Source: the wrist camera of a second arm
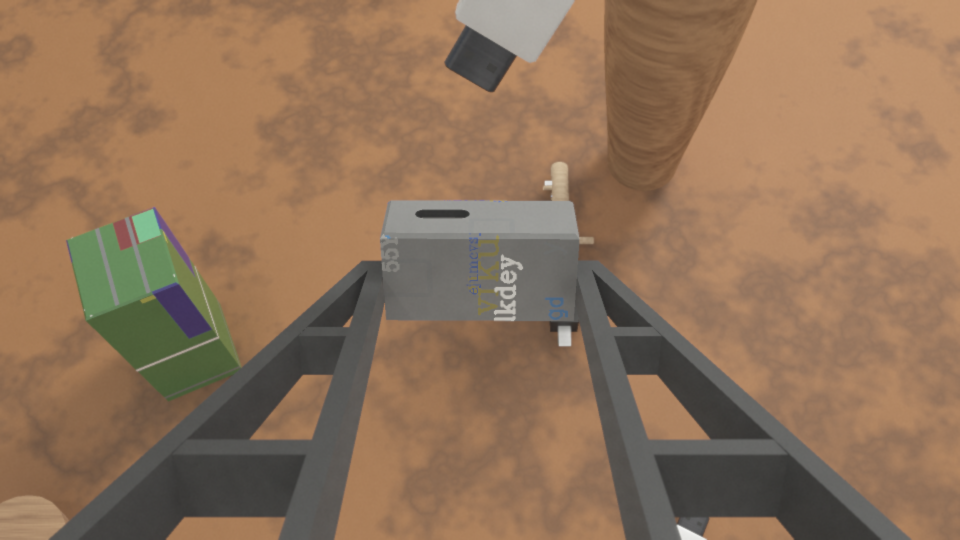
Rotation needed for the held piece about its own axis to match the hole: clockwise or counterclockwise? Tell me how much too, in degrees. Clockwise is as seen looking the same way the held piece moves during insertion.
counterclockwise, 1°
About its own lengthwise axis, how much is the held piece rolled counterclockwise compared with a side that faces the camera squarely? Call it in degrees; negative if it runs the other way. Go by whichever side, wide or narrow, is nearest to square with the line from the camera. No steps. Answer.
8
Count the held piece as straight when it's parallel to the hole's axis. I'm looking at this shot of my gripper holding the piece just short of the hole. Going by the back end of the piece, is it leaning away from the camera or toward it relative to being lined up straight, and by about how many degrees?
Toward the camera, 3°
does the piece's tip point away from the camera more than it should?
yes
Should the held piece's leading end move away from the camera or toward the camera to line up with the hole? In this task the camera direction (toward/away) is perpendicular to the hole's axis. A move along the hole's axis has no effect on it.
away
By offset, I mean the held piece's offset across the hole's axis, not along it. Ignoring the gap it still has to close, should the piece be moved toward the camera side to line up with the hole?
No
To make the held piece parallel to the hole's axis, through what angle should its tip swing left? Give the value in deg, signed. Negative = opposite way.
-31
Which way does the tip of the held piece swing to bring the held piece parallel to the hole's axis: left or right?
right
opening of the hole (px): (442, 213)
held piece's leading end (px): (468, 78)
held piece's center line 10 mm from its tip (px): (505, 17)
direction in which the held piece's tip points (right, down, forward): [-0.51, 0.71, 0.48]
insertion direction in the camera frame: [0.00, 0.85, 0.53]
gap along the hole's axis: 23.2 mm
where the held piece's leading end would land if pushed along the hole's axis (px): (470, 221)
